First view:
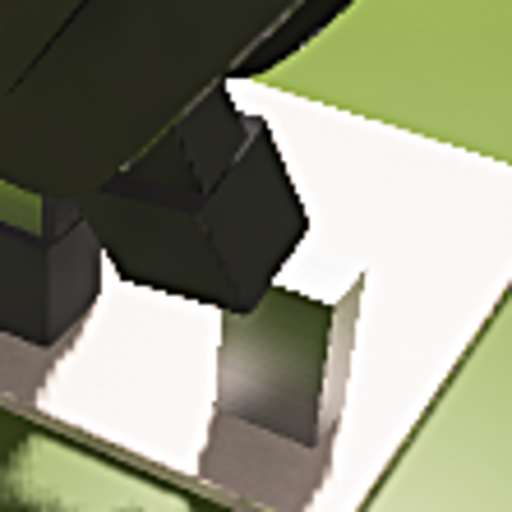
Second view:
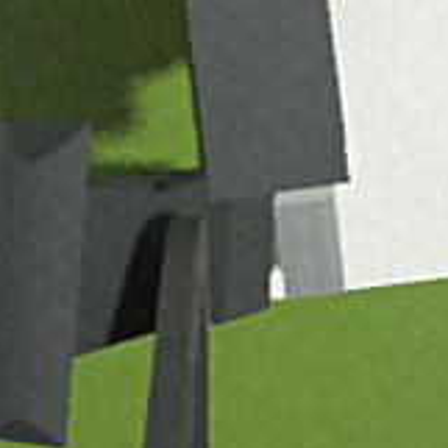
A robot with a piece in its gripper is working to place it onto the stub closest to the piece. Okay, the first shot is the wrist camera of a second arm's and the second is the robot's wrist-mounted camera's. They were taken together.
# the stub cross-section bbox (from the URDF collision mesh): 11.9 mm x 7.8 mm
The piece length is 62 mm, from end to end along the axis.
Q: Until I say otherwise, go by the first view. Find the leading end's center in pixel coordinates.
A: (214, 253)
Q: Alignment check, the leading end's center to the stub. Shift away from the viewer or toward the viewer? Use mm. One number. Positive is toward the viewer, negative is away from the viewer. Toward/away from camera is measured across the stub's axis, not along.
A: -6.7
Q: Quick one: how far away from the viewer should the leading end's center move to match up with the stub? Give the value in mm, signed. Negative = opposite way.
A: 6.7
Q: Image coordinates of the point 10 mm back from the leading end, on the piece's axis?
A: (177, 179)
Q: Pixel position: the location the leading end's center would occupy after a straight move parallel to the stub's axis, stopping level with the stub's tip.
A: (211, 297)
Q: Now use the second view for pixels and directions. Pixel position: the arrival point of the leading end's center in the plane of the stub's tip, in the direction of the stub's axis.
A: (232, 222)
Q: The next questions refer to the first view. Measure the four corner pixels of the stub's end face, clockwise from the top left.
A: (260, 225), (367, 263), (334, 305), (224, 264)
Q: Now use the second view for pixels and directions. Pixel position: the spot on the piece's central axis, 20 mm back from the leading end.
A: (156, 249)
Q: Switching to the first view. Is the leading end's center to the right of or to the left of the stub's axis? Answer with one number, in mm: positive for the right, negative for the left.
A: -7.9
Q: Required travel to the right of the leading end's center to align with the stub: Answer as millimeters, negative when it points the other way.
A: 7.9
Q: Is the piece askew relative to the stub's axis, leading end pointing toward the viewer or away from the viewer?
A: Away
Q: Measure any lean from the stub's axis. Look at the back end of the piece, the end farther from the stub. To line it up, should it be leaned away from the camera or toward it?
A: Away
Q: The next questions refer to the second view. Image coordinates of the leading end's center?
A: (229, 237)
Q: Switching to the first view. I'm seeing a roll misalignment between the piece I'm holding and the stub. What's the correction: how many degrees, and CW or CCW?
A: 7° CCW
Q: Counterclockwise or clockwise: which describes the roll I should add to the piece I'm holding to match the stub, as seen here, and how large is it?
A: Counterclockwise, 7°.
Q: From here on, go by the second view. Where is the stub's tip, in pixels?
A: (309, 248)
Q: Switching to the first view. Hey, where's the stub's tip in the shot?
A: (296, 264)
